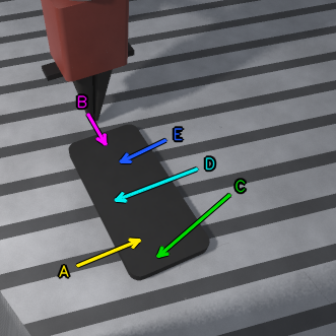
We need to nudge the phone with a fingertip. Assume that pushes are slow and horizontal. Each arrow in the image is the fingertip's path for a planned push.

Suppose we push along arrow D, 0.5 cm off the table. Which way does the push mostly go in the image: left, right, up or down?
left

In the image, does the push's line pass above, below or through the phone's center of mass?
Through it

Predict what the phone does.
It slides along with almost no turn.
